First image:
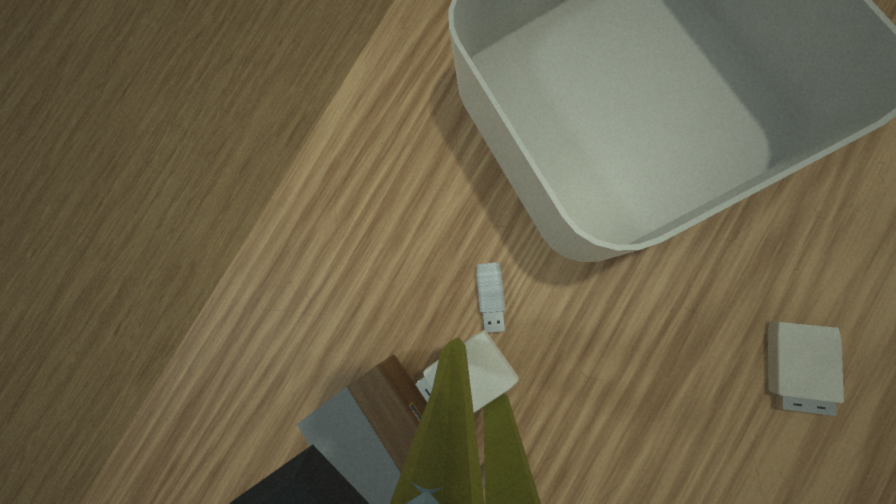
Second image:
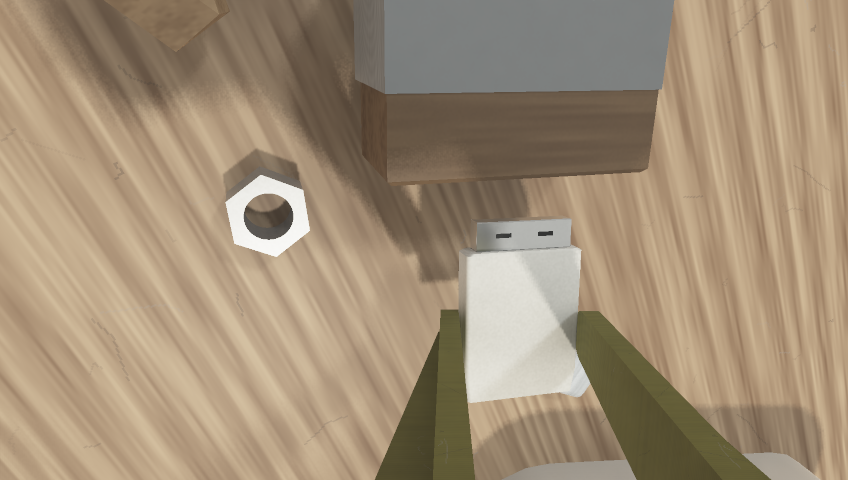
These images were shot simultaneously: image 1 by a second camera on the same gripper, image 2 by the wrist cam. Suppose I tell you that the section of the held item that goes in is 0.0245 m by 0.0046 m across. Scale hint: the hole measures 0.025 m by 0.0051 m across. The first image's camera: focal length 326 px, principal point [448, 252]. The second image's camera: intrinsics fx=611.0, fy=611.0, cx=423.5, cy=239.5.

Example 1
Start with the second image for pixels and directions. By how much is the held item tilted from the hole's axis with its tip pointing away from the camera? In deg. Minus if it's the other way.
7.1

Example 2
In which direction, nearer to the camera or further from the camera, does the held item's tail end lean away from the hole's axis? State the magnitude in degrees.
Nearer, 7.1 degrees

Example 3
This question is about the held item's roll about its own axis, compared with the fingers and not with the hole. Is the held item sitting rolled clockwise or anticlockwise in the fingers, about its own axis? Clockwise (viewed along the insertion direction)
Clockwise

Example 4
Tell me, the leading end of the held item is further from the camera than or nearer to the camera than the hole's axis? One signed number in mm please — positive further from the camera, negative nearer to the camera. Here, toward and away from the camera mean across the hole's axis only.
-1.2

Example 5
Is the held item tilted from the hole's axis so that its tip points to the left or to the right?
Left
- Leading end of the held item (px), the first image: [429, 403]
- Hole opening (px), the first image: [425, 425]
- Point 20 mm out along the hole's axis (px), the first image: [455, 403]
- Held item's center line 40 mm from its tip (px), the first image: [492, 360]
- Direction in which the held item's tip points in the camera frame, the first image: [-0.78, 0.60, 0.16]
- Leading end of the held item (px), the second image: [521, 219]
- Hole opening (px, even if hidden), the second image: [483, 173]
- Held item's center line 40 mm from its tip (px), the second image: [516, 371]
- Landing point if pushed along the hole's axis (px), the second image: [524, 176]
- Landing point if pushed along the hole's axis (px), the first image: [413, 415]

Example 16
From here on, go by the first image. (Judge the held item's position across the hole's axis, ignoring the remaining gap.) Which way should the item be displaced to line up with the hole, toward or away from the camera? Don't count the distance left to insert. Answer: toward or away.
away

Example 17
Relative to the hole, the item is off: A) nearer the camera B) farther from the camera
A
